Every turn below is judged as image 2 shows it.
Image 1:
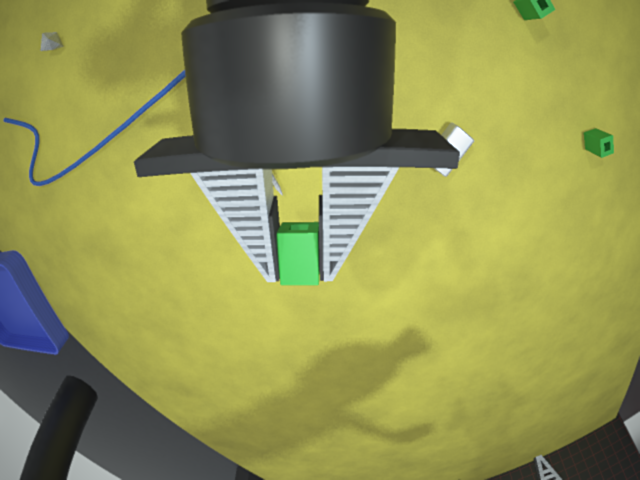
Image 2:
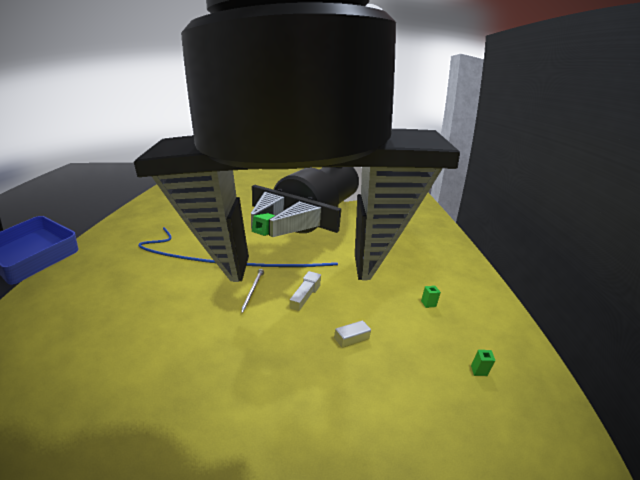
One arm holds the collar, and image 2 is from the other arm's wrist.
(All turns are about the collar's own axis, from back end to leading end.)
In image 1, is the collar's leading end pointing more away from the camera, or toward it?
away
